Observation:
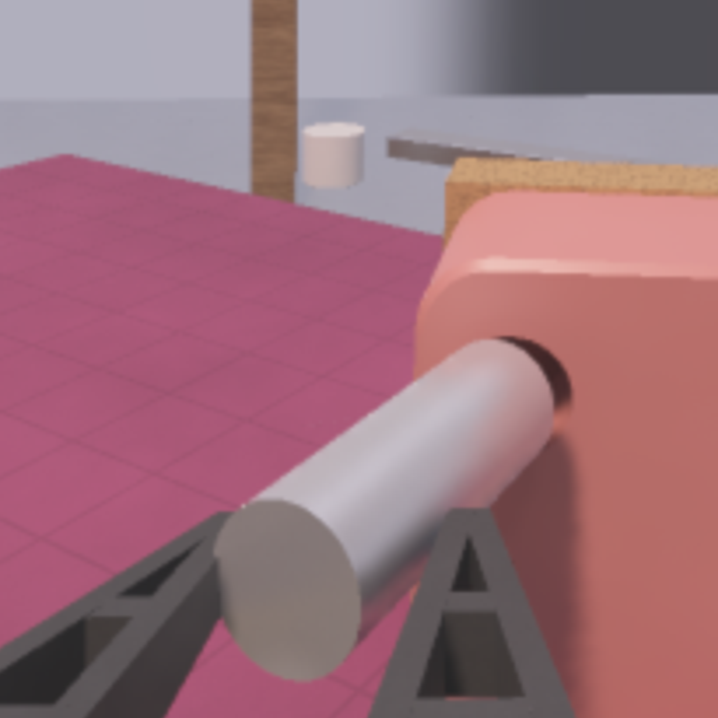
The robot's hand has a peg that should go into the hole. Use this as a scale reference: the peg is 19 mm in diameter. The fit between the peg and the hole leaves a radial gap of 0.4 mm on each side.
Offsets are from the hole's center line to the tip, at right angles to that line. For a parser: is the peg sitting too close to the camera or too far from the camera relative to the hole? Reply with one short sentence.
It is too close to the camera.
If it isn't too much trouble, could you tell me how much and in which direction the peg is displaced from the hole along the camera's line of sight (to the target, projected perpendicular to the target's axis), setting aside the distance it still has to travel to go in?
1 mm toward the camera
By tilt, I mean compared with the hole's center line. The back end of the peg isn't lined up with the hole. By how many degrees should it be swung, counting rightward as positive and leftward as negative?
+20°
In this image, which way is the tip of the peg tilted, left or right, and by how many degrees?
Right, 20 degrees
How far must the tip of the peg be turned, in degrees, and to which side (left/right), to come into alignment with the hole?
20 degrees, left
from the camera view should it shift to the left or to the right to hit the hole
to the right
